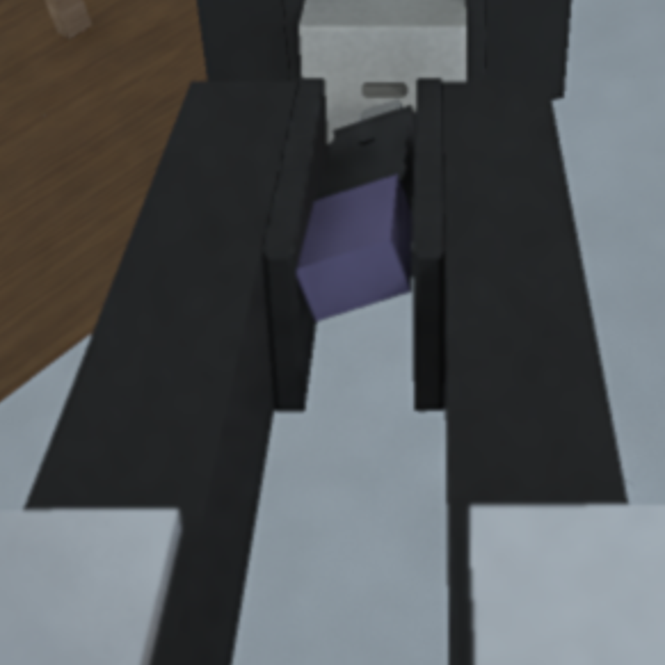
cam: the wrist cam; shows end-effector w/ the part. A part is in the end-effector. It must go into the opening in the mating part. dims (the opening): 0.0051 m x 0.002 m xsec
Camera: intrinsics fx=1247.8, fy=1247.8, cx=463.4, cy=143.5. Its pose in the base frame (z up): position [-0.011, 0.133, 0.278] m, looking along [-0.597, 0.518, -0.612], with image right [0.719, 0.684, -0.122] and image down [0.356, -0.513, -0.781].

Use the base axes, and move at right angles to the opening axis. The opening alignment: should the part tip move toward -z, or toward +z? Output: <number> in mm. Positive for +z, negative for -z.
-1.5
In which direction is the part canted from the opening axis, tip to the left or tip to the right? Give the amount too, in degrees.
1° right
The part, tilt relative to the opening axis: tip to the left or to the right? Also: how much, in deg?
1° right
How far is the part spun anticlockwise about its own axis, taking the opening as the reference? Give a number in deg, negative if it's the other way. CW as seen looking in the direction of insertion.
+19
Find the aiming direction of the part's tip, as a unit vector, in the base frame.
[-0.69, 0.64, -0.34]
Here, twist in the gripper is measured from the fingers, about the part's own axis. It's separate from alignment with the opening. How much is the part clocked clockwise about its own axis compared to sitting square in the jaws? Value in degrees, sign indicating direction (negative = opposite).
-19
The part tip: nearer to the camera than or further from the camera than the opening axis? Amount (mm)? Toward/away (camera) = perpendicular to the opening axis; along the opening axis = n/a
1.5 mm nearer
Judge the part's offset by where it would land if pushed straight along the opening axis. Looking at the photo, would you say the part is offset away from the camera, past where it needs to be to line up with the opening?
No
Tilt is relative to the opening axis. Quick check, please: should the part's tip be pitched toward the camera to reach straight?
Yes
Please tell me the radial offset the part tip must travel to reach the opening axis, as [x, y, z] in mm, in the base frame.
[0.0, -0.3, -1.5]
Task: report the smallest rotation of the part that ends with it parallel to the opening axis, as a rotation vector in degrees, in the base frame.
[7, 7, -1]
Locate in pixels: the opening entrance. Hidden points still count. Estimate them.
(384,90)
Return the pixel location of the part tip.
(381,110)
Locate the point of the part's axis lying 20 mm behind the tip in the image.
(371,174)
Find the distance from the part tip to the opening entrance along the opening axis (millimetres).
7.9
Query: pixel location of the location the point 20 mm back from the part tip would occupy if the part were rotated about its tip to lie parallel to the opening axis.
(374,211)
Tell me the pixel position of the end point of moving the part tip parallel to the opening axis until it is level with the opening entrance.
(384,77)
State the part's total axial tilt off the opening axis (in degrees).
10
